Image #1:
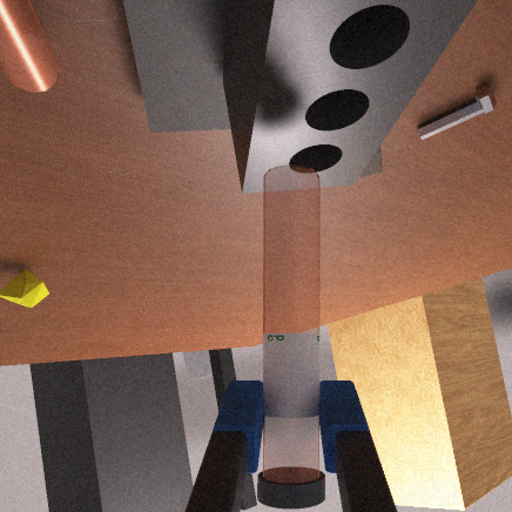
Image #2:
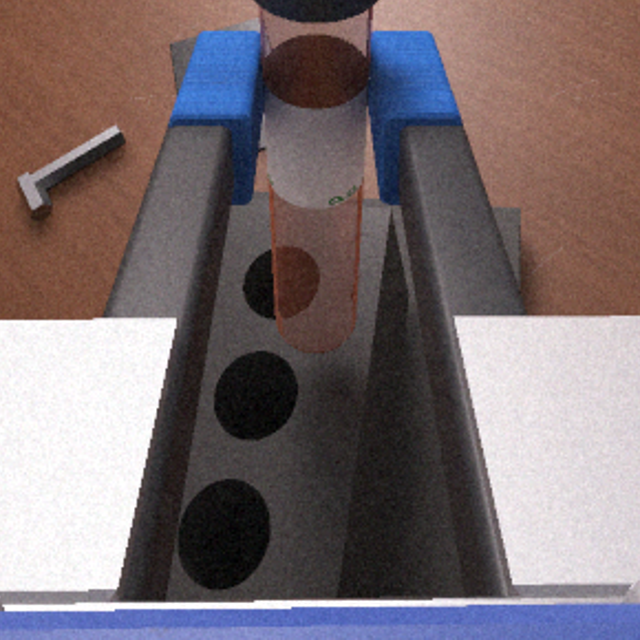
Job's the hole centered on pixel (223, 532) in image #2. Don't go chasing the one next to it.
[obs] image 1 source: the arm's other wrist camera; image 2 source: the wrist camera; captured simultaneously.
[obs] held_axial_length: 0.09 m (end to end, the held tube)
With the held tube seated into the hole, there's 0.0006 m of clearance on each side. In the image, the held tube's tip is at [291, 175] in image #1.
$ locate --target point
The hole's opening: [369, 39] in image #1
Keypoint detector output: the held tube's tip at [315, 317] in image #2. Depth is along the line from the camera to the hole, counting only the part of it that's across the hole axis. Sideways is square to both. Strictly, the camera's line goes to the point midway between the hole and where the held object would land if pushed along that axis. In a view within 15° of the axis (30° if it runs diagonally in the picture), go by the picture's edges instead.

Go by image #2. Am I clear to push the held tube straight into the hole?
No. Tilt the held tube's rear end 11° to the left, pivoting on its leading end. Shift the held tube 32.7 mm to the left and 18.4 mm toward the viewer. Then guide it straight in.
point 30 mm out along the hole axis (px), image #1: [396, 175]
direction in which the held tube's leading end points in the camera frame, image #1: [0.00, -1.00, 0.00]
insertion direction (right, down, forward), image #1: [-0.17, -0.98, 0.08]
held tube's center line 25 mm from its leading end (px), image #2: [315, 240]
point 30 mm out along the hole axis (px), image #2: [176, 475]
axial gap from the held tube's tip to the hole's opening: 10.6 mm
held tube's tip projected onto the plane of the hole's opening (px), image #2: [324, 341]
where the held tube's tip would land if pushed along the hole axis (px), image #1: [285, 139]
